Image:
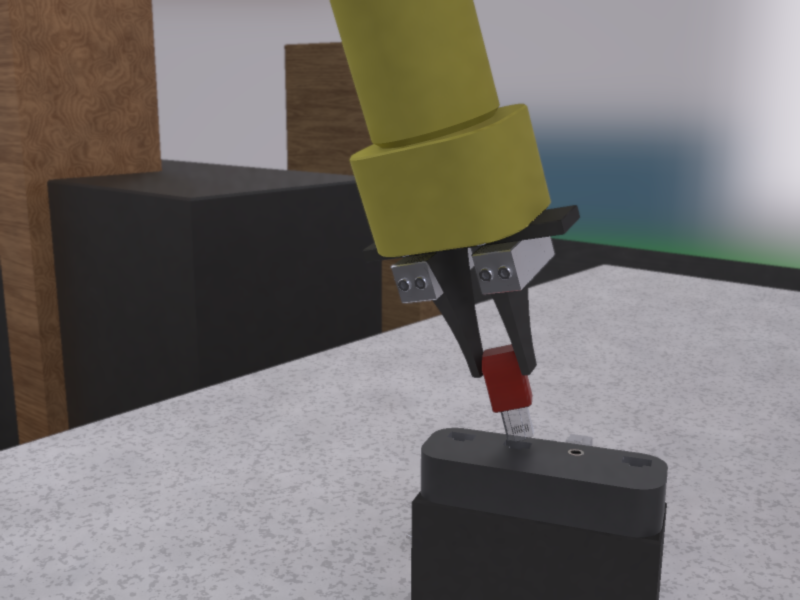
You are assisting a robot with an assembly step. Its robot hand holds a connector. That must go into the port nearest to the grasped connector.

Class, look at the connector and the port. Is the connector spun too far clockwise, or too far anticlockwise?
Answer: anticlockwise
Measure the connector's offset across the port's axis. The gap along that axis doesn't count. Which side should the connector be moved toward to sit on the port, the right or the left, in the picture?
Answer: left
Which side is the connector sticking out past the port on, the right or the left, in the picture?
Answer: right
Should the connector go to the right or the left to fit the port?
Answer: It should go to the left.
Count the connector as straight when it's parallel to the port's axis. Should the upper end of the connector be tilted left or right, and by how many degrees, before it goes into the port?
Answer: Right, 15.3 degrees
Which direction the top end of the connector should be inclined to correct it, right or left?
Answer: It should be inclined to the right.
